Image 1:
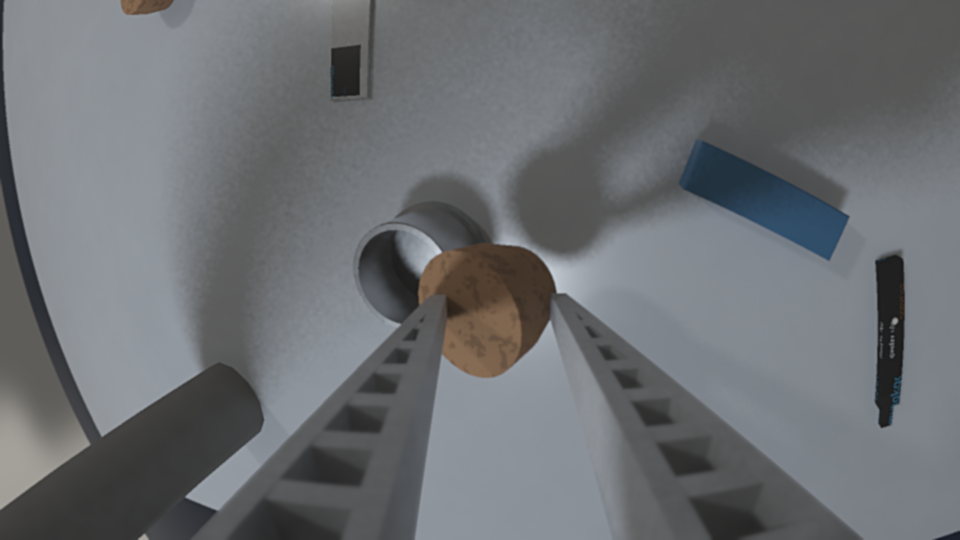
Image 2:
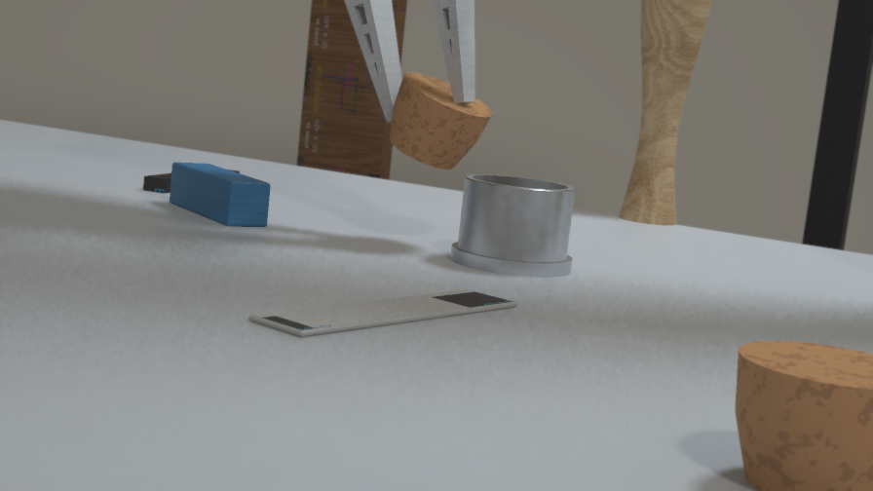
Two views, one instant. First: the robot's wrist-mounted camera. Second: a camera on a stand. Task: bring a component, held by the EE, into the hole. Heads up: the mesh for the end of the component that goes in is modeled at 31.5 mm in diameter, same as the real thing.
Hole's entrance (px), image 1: (400, 278)
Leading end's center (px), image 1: (519, 288)
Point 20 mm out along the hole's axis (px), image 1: (367, 300)
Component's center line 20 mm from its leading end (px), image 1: (472, 312)
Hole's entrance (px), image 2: (519, 182)
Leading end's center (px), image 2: (422, 152)
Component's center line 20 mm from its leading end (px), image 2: (445, 101)
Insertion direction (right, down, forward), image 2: [-0.11, 0.98, 0.15]
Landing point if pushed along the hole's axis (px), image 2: (420, 165)
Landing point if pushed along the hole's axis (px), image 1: (523, 283)
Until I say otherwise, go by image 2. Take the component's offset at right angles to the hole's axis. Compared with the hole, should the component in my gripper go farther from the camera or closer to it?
It should go closer to the camera.
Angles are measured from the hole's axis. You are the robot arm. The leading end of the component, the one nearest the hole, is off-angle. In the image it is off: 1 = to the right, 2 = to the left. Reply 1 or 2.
2
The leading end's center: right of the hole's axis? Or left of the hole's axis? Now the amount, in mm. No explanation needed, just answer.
Left, 34 mm
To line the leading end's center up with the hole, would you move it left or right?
Right
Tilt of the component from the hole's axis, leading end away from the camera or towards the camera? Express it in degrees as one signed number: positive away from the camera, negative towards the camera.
11
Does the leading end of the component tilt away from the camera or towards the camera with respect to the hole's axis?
Away
